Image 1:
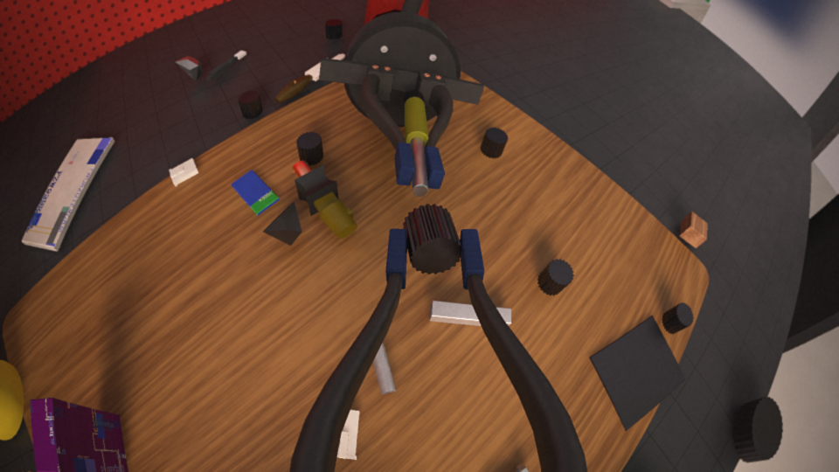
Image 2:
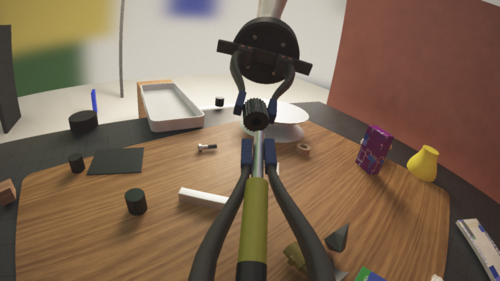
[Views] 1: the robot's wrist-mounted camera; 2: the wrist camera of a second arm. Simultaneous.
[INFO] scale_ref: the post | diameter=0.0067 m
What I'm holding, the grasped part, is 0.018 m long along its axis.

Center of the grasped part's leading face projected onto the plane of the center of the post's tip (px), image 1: (425, 196)
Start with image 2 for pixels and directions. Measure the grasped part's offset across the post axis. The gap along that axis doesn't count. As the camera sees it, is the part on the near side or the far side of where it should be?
the far side
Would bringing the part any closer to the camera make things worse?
No
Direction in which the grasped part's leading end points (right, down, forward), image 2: [0.06, 0.68, -0.73]
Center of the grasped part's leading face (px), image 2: (256, 122)
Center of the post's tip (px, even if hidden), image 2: (259, 134)
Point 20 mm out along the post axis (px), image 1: (422, 223)
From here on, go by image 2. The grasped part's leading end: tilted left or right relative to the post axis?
Right
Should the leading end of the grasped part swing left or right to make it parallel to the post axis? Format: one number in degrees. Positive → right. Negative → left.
-7
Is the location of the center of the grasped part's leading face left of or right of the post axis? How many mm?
3 mm left
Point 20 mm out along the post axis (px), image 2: (260, 116)
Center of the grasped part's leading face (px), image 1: (427, 222)
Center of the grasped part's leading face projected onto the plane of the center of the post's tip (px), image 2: (255, 136)
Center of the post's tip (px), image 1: (420, 191)
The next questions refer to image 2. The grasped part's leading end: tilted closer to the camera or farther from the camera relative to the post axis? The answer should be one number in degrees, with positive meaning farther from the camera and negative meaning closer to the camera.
2
